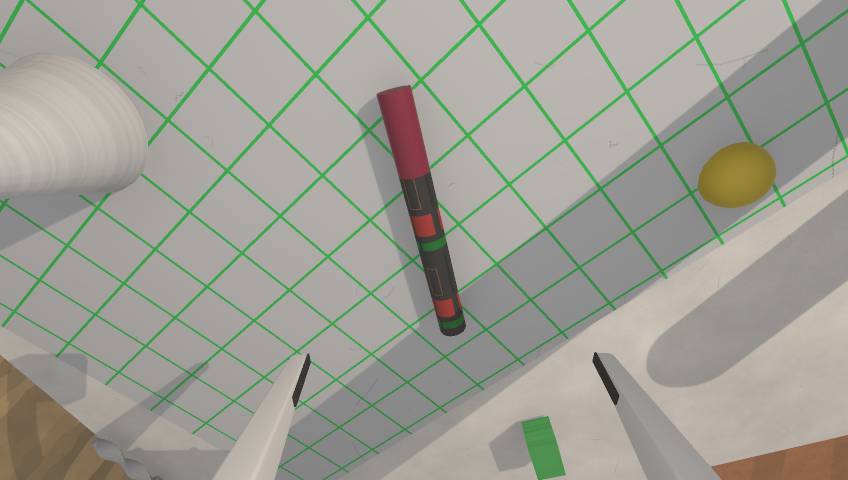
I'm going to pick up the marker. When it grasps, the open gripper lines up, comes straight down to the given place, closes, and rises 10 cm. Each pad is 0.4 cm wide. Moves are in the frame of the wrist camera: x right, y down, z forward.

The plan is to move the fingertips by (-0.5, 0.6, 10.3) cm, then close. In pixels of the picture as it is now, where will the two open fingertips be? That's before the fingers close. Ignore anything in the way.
(350, 318) and (514, 318)

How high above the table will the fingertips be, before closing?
0.7 cm

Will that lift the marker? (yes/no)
yes

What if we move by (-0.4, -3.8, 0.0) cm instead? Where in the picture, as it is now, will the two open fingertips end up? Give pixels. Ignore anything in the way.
(299, 248) and (582, 247)

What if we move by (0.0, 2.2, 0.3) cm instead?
(312, 417) and (588, 416)
